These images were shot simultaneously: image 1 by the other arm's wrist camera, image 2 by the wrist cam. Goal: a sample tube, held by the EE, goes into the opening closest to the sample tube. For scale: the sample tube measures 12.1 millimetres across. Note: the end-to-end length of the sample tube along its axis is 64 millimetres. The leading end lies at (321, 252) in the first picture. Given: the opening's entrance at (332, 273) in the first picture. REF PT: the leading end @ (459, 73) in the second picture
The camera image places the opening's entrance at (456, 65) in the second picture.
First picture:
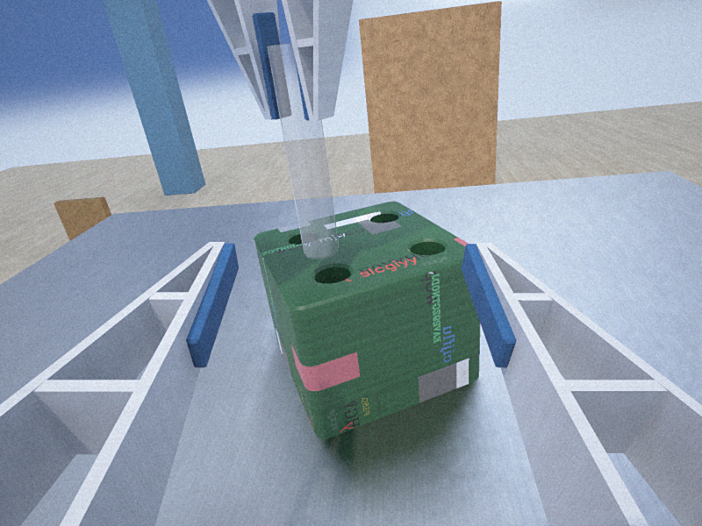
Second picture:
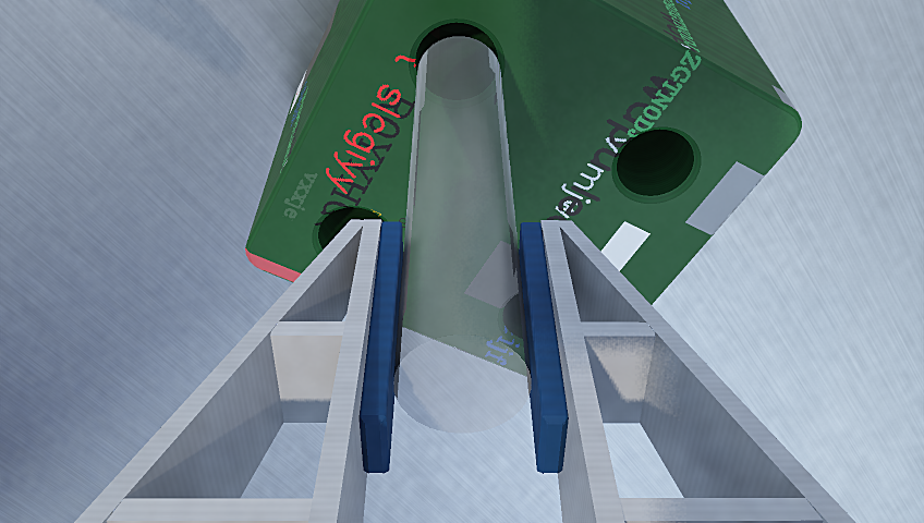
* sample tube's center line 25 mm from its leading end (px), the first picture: (310, 180)
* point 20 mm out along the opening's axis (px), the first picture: (324, 220)
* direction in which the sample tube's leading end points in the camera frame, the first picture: [0.11, 0.89, 0.45]
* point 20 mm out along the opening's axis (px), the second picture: (457, 126)
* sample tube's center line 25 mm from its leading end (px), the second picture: (460, 160)
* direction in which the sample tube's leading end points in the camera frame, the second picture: [-0.01, -0.60, 0.80]
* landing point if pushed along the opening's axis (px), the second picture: (458, 46)
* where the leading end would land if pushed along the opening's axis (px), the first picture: (325, 276)
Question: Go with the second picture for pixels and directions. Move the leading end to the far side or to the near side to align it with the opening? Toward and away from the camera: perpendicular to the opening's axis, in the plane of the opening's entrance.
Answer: far side
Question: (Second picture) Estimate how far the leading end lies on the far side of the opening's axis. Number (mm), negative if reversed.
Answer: -3.1
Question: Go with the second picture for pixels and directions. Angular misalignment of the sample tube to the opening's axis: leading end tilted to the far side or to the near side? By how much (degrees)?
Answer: 0 degrees
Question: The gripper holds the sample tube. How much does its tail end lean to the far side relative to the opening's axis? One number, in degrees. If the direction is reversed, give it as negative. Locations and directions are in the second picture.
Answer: 0
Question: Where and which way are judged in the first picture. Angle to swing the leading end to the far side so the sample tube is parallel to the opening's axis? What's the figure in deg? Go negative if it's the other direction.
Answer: 0
